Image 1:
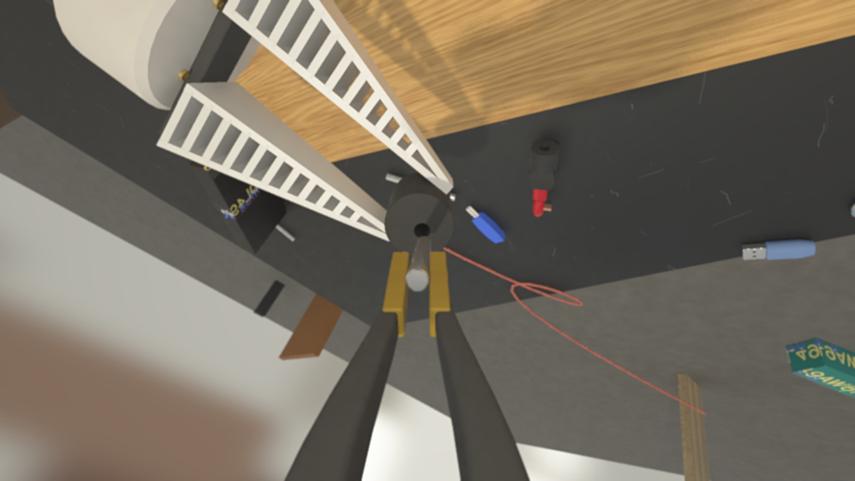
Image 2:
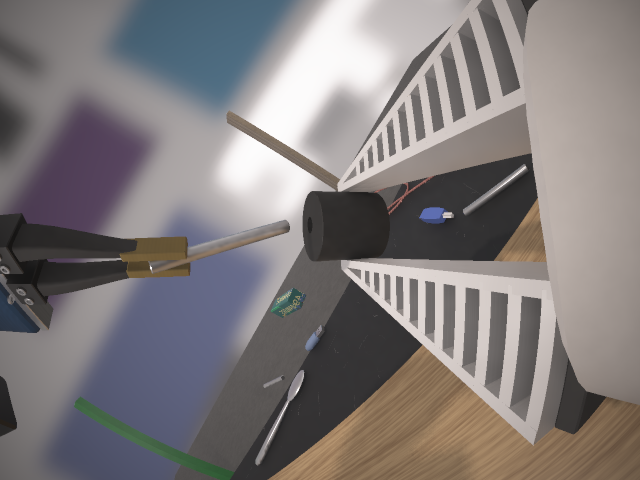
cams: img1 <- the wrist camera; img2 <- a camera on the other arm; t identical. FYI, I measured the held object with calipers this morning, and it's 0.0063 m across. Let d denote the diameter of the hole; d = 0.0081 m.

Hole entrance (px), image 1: [422, 230]
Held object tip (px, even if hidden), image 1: [424, 243]
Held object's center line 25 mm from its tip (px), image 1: [422, 253]
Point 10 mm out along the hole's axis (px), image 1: [421, 240]
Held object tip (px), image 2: [287, 225]
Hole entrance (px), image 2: [309, 225]
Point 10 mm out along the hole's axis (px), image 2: [289, 225]
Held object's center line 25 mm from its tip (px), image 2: [238, 240]
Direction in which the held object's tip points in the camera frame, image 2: [0.82, -0.27, 0.51]
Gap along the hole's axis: 11 mm
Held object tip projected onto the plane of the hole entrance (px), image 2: [309, 225]
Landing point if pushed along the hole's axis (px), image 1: [424, 232]
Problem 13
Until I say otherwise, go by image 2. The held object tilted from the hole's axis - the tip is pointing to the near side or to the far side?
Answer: Far side
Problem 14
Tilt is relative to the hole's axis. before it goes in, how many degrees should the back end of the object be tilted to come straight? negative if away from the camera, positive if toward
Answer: -14°
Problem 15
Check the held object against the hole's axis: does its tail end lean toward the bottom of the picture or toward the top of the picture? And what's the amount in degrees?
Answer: 13° down
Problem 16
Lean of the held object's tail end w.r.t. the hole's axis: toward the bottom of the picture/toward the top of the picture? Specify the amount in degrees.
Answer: 13° down
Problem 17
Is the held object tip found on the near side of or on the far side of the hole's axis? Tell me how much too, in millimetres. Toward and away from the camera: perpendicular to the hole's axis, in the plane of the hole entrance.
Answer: 1 mm to the far side
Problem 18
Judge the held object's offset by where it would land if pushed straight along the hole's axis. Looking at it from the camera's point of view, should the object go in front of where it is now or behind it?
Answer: front
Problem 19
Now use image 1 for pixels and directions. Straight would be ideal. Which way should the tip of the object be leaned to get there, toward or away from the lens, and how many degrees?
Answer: Toward the lens, 19°
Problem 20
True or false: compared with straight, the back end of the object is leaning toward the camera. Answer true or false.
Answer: true
